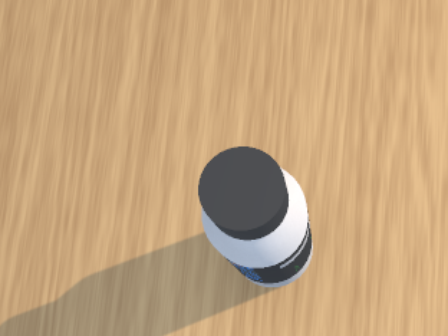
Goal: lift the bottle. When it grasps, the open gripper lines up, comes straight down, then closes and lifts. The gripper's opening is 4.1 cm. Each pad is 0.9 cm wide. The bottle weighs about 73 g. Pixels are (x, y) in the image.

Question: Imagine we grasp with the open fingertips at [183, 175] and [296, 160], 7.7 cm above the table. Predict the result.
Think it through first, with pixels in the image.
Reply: Way in: clear.
The fingers overlap it by 2.2 cm from their tips.
They meet a corner or a slope.
That's too steep for friction to hold.
Answer: It slips out as the fingers close.
